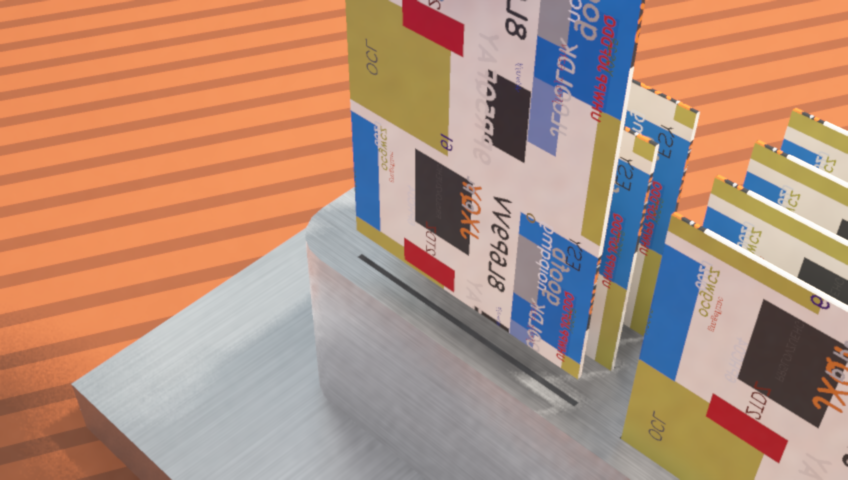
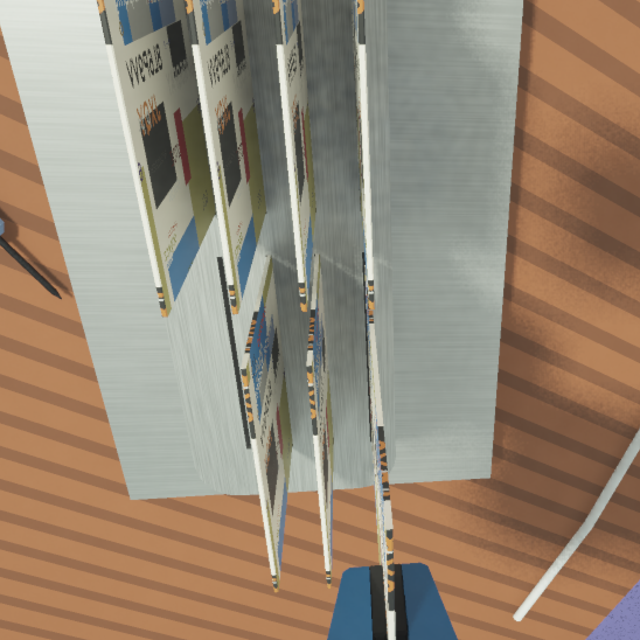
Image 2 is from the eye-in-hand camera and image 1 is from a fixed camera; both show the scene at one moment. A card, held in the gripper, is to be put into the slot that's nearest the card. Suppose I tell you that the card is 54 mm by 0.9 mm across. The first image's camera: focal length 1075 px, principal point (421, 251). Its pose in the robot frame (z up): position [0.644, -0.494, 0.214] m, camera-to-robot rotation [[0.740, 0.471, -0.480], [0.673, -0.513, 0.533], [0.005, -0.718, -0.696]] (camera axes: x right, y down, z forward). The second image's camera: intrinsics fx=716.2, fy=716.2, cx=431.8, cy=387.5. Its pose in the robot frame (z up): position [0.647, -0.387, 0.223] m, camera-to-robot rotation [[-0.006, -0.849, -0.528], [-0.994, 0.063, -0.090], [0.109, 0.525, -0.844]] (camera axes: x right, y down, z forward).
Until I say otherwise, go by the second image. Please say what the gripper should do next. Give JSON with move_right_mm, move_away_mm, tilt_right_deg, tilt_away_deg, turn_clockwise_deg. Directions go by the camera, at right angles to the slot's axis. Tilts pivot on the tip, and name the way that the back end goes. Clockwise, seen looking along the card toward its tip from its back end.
{"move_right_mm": -0.2, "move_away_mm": 0.0, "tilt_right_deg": 0, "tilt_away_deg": 0, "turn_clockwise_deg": 0}
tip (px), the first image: (461, 299)
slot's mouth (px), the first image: (460, 325)
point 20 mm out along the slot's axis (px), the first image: (464, 248)
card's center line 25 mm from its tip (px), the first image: (466, 196)
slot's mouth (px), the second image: (369, 354)
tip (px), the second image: (370, 369)
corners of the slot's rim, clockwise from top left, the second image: (362, 256), (367, 256), (374, 438), (370, 439)
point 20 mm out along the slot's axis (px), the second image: (372, 397)
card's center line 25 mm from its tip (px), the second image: (375, 427)
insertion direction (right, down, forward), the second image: [-0.11, -0.52, 0.84]
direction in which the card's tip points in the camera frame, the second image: [-0.11, -0.52, 0.84]
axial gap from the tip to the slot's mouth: 7.2 mm
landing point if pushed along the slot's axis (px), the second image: (369, 354)
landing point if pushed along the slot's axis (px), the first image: (460, 325)

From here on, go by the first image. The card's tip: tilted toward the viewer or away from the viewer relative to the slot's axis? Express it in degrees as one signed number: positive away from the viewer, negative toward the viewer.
0
